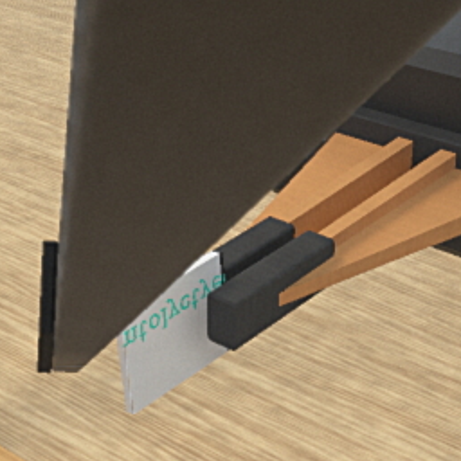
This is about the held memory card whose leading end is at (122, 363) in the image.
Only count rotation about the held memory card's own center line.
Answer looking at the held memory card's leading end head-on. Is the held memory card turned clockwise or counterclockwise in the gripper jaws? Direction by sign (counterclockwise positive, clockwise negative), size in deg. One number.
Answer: 6
